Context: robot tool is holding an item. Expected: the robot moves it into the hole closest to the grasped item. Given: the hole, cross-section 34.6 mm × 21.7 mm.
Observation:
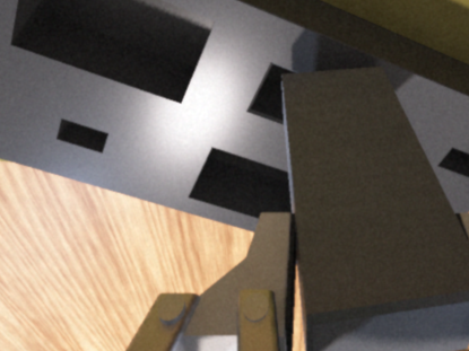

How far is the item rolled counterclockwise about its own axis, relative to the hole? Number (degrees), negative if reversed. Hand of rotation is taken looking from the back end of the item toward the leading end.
+25

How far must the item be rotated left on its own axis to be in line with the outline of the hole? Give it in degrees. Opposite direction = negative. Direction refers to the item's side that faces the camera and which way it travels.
-25

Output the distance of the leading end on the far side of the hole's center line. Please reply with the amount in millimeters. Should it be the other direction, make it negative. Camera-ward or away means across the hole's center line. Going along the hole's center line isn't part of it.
-8

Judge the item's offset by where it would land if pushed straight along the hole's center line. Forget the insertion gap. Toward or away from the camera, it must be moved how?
Away from the camera

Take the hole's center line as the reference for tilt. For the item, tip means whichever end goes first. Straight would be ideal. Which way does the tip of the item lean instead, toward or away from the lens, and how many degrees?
Toward the lens, 3°

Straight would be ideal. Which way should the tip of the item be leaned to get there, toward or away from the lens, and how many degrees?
Away from the lens, 3°

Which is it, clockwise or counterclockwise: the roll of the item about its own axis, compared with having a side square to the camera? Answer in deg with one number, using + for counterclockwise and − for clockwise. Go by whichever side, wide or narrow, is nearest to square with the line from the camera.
-13

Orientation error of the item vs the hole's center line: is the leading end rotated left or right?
left

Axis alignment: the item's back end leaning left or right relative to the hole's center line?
right

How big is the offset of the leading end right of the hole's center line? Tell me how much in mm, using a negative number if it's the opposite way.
+10

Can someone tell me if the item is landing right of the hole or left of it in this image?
It's landing right of it.

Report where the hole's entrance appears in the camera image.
(304, 104)

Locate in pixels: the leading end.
(331, 93)

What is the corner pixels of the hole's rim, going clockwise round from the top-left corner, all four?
(272, 65), (359, 98), (333, 140), (249, 110)

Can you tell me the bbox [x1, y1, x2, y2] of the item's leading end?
[285, 67, 377, 117]

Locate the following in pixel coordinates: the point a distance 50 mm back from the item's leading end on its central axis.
(366, 223)

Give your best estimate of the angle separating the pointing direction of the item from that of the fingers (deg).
8°

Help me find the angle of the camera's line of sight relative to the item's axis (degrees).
40°

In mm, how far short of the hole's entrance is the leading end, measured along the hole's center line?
4 mm

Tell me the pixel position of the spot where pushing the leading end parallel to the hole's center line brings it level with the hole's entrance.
(330, 86)
